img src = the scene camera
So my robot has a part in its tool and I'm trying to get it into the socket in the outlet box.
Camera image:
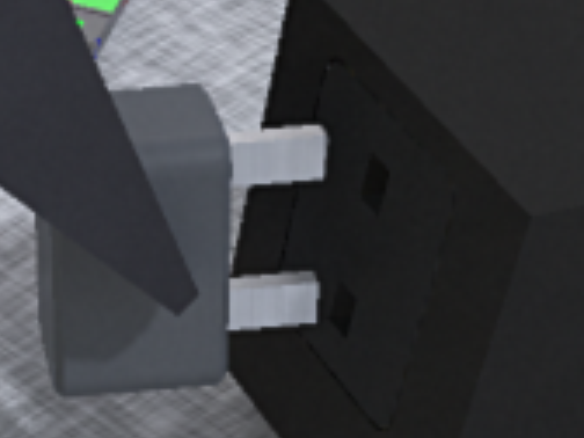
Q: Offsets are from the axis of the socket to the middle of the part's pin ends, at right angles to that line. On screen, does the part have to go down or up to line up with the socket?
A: Down
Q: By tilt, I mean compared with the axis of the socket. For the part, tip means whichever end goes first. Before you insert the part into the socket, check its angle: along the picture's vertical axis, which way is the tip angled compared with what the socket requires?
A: Down
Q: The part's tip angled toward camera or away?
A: toward
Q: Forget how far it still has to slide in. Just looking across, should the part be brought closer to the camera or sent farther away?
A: farther away
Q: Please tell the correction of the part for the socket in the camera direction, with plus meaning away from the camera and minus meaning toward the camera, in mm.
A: +3.6 mm
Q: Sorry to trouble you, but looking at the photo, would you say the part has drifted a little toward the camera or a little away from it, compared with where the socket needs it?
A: toward
